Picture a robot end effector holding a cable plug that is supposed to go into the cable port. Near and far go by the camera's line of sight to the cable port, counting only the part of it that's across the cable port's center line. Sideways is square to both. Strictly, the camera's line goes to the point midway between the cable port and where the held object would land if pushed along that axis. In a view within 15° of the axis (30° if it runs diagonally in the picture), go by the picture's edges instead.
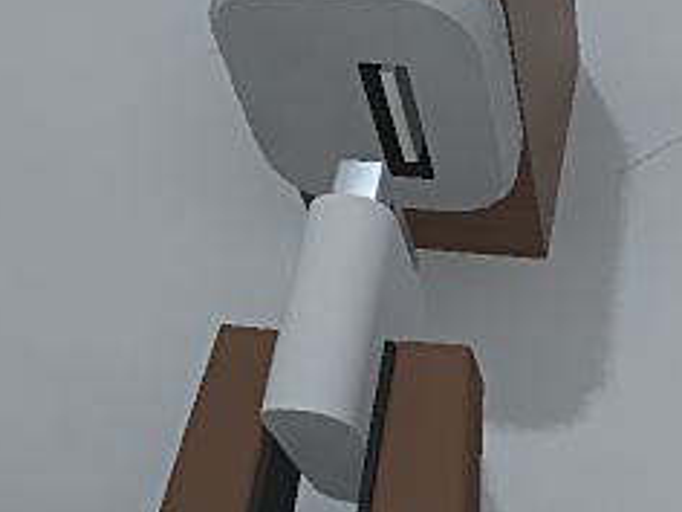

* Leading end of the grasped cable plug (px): (381, 212)
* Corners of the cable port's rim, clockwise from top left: (356, 61), (406, 65), (435, 179), (390, 175)
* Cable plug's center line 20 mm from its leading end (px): (352, 358)
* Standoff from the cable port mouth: 11.8 mm
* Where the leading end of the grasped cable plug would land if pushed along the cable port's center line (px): (402, 138)
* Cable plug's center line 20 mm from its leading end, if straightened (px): (343, 355)
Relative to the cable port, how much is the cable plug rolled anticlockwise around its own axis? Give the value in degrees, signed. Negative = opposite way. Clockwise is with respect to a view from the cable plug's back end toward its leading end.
0
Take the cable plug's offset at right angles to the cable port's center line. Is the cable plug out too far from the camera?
Yes
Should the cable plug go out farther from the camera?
No
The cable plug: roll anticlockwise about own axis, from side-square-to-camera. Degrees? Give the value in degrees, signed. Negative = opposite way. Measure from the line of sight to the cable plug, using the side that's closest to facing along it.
18
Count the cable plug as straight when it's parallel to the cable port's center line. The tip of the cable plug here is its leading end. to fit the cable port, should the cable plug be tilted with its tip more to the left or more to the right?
right
